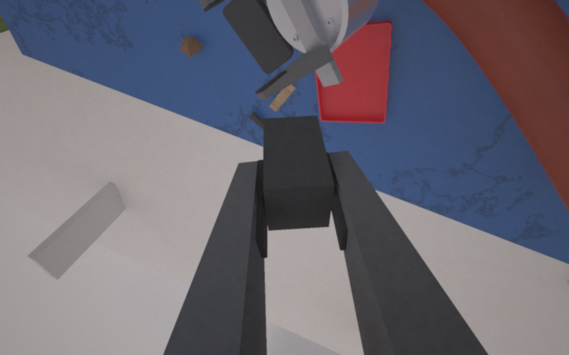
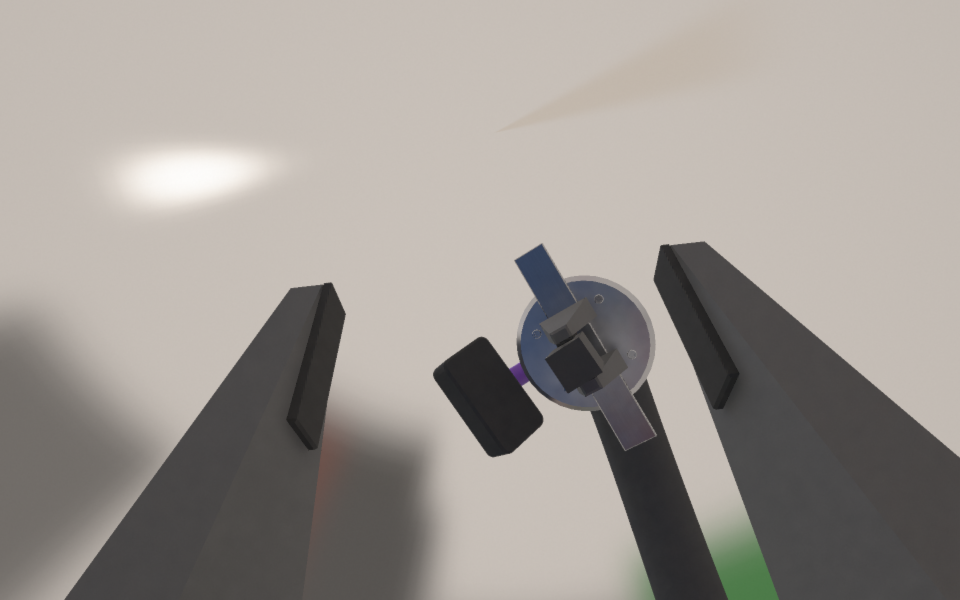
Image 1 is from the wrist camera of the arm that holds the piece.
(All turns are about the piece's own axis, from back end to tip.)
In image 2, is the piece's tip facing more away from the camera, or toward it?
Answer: Toward
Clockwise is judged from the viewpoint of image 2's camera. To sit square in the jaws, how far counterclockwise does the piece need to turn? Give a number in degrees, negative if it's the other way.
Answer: -4
